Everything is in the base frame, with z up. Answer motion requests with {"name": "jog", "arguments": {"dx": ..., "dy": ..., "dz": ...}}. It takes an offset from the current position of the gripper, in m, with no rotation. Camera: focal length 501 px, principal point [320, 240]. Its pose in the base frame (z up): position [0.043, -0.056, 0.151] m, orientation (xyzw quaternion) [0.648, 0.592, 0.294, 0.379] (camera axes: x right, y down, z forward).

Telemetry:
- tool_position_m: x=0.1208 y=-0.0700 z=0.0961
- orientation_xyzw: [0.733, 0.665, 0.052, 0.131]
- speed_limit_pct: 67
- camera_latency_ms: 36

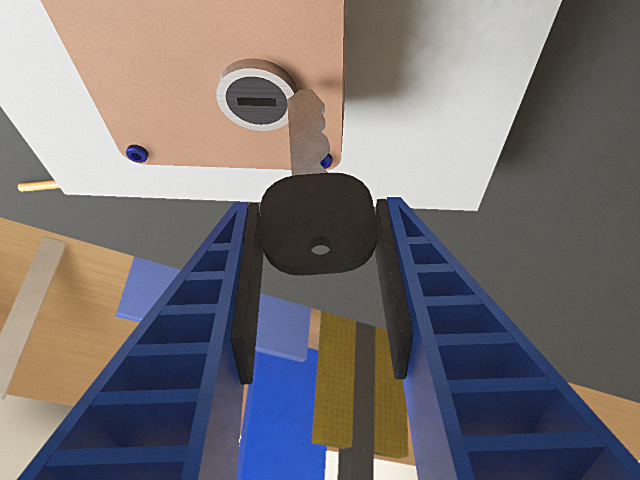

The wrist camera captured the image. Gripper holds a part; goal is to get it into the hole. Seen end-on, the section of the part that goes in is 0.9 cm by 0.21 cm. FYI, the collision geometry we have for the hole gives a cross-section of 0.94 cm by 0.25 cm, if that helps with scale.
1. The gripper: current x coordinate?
0.1208
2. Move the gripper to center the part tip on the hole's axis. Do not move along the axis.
{"name": "jog", "arguments": {"dx": 0.0021, "dy": -0.0124, "dz": 0.0000}}
